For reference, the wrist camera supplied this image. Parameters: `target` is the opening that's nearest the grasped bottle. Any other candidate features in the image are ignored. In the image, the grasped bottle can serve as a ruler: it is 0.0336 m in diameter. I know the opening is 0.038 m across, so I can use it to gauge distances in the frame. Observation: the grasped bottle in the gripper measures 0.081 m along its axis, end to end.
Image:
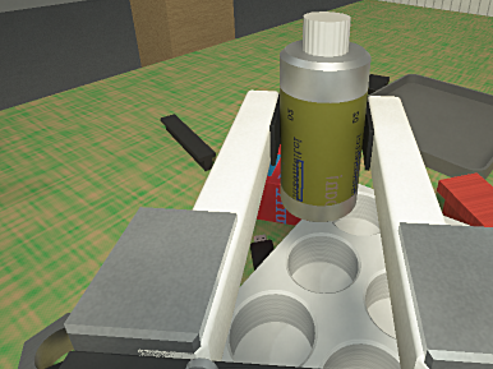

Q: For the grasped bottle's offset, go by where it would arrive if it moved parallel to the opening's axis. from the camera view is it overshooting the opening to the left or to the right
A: to the left
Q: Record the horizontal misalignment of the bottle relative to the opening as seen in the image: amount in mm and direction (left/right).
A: 3.9 mm left
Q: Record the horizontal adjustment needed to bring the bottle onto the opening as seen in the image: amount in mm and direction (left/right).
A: 3.9 mm right
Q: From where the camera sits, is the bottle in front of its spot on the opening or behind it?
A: in front
